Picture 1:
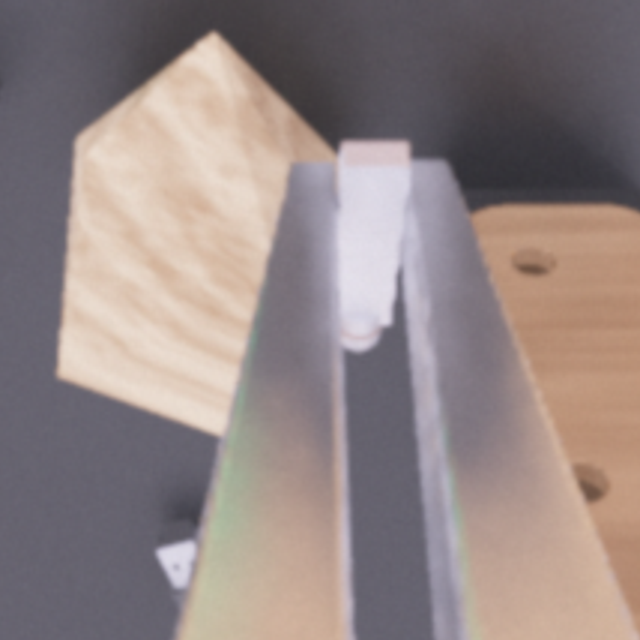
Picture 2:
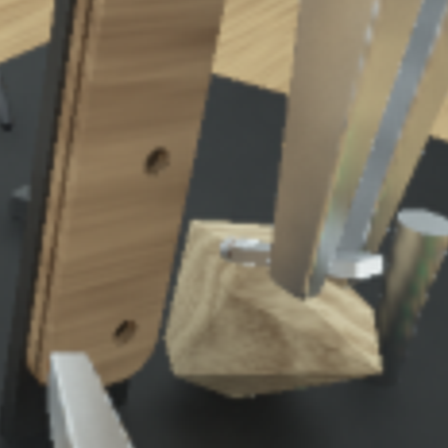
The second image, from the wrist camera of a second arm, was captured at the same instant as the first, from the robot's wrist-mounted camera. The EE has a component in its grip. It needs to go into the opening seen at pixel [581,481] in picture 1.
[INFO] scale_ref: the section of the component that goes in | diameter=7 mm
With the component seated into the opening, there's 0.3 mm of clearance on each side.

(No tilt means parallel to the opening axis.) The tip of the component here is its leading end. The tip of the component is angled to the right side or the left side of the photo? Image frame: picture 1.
It is angled to the left side.
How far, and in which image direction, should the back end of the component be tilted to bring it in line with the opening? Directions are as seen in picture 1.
4.4° to the left
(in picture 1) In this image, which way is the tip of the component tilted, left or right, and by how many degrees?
Left, 4.4 degrees
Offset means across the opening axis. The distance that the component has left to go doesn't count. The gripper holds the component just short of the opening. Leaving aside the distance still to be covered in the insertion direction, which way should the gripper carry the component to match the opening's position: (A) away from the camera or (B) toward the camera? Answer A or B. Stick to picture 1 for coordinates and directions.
B
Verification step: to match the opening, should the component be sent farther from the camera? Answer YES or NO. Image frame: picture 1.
NO
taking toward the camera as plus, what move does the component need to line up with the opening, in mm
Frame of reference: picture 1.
+24.6 mm
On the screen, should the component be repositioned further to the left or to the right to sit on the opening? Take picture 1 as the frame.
It should be repositioned further to the right.
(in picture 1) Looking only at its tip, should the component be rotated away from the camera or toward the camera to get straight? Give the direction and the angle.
Toward the camera, 21.5°
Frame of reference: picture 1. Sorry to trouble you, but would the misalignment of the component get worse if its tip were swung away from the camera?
Yes
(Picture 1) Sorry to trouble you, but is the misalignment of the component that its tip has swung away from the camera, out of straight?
Yes
